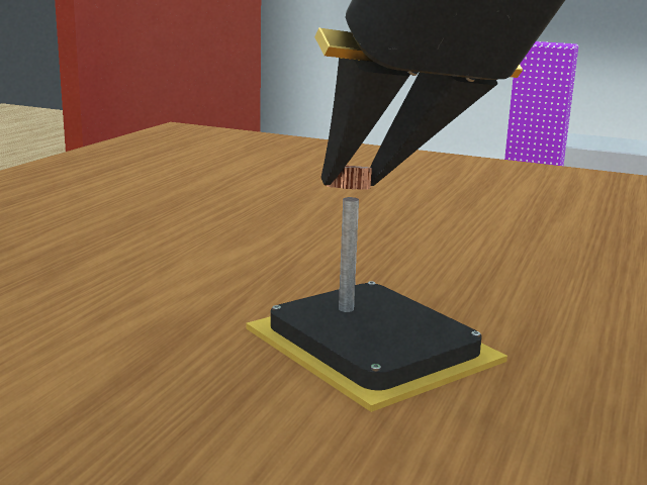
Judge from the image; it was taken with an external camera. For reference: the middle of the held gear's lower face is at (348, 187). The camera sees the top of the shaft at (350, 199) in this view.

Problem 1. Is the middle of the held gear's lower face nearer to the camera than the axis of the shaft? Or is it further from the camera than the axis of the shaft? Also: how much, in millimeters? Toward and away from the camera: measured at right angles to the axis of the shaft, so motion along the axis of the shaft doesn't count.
Further, 3.1 mm

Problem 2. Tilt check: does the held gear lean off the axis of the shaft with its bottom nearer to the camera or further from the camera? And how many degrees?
Nearer, 10°

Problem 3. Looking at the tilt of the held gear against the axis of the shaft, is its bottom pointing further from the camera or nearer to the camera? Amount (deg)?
Nearer, 10°

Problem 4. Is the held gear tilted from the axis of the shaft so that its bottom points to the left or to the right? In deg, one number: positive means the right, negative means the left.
-1

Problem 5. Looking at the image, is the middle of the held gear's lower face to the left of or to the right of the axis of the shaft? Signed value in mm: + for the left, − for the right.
1.8

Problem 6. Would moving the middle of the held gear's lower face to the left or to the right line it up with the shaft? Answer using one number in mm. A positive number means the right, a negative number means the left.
1.8

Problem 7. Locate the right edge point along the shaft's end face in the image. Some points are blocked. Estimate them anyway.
(358, 199)

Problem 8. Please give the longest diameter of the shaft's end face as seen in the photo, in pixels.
16 px

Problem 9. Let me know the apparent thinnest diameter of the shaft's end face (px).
4 px

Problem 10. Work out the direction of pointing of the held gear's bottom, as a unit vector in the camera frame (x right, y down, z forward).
[-0.06, 0.99, 0.14]

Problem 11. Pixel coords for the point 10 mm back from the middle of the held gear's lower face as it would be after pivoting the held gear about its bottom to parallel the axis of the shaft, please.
(348, 169)

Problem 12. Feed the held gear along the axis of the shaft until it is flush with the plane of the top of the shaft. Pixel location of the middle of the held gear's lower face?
(347, 197)
